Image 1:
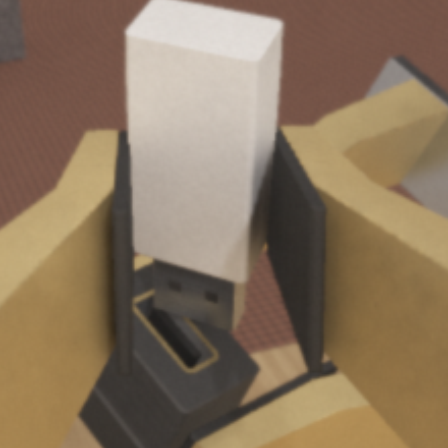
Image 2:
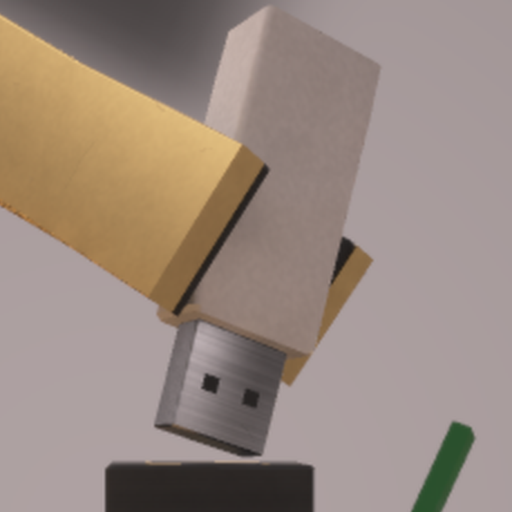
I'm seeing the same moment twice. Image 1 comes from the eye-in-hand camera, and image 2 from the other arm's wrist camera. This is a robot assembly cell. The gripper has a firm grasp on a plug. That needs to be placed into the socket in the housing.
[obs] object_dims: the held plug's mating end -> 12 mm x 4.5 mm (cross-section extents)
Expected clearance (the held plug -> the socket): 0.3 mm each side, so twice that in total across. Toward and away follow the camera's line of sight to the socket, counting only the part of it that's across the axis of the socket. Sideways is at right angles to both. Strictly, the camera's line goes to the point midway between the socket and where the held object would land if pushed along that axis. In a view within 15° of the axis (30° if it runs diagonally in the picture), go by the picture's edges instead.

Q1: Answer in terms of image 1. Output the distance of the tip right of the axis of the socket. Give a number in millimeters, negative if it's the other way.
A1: 1.9

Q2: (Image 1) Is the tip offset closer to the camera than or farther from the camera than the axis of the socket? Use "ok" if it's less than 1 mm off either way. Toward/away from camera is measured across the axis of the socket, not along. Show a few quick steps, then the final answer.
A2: Image 1: tip at (198, 309), socket at (173, 329)
Image 2: tip at (208, 442), socket at (206, 463)
Let g be the gap along the axis, d the offset away from image 1's camera, and s the offset to the right in image 1
s ≈ 1.9 mm
In image 1 it looks 4.0 mm out along the axis: 0.65 g + 0.76 d - 0.01 s = 4.0
In image 2 it looks 2.3 mm out along the axis: 1.0 g - 0.02 d - 0.01 s = 2.3
Solving: g = 2.4 mm, d = 3.2 mm
=> farther

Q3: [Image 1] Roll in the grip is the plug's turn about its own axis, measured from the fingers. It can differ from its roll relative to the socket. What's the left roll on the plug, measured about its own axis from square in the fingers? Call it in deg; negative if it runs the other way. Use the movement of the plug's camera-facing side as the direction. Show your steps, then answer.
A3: Across its tip, its midline runs from (159, 297) to (239, 322)
Square in the fingers, that would run from (155, 310) to (241, 308)
So it's rolled about 24° left
=> 24

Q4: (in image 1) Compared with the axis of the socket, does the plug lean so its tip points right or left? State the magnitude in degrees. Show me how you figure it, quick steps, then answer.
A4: Tip at (198, 309)
30 mm back along its center line: (201, 140)
If it were straight, that would be at (271, 158)
The difference has a component of 71.1 px left
At about 8.26 px/mm, that's 71.1 / 8.26 = 8.6 mm
Its tail end leans asin(8.6 / 30) = 17° that way, so its tip points right
=> right, 17 deg

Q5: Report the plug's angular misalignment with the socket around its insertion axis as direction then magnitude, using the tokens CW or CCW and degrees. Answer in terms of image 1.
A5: CCW 27

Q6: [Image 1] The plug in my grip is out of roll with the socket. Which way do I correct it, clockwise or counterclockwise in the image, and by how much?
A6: Clockwise, by 27°.
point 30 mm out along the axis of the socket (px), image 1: (243, 181)
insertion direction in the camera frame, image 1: [-0.24, 0.71, 0.67]
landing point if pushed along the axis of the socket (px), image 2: (207, 464)
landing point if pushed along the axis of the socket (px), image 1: (193, 319)

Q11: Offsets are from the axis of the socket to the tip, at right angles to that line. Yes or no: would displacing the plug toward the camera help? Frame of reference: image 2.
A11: No

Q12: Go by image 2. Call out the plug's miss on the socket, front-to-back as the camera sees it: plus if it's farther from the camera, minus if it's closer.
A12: -3.8 mm
